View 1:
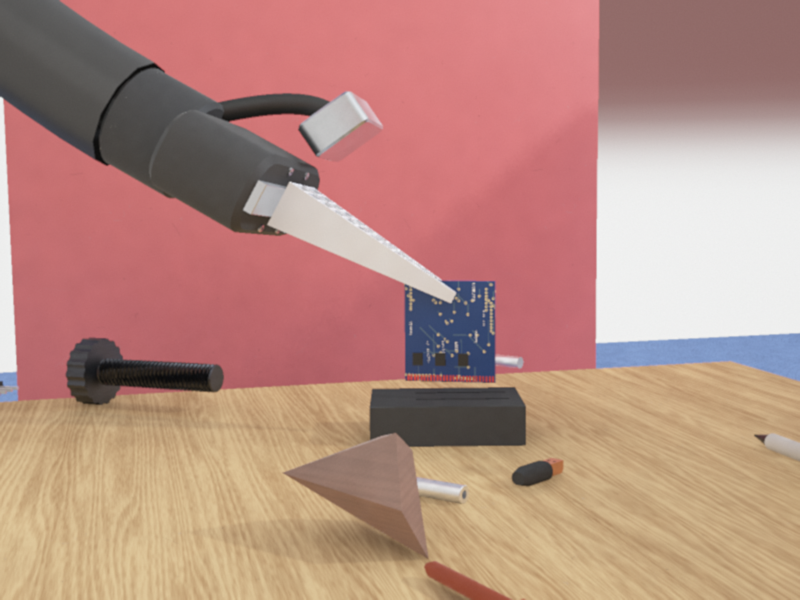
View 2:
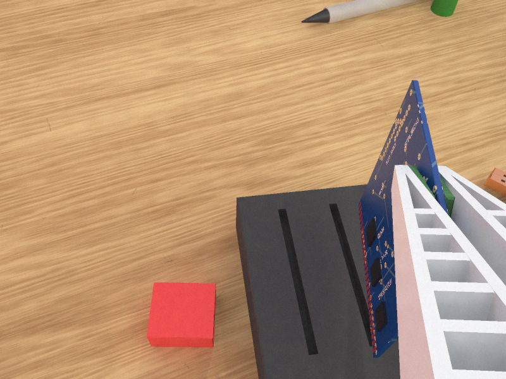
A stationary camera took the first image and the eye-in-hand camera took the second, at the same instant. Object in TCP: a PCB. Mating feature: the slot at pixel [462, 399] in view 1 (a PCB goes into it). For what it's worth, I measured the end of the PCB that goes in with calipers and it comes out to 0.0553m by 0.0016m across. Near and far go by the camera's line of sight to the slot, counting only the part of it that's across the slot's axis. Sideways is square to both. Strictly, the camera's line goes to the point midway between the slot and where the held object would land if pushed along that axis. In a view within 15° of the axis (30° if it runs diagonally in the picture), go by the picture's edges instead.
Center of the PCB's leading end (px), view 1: (450, 381)
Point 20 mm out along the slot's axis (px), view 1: (462, 366)
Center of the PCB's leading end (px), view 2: (367, 274)
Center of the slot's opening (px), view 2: (351, 268)
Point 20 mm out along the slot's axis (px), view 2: (364, 242)
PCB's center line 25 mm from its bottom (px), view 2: (388, 239)
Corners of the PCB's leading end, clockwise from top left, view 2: (358, 207), (362, 207), (378, 355), (372, 355)
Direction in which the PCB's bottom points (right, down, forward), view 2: [-0.04, 0.56, 0.83]
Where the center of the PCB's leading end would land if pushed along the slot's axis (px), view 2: (359, 287)
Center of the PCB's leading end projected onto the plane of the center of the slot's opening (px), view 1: (450, 399)
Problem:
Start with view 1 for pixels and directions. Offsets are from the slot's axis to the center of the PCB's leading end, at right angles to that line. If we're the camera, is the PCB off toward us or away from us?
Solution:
toward us
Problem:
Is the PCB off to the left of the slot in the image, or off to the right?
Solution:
It's off to the left.
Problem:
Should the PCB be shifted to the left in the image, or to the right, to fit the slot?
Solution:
It should be shifted to the right.
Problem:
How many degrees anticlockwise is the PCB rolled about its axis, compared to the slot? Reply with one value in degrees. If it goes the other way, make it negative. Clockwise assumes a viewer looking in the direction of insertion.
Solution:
-11.2
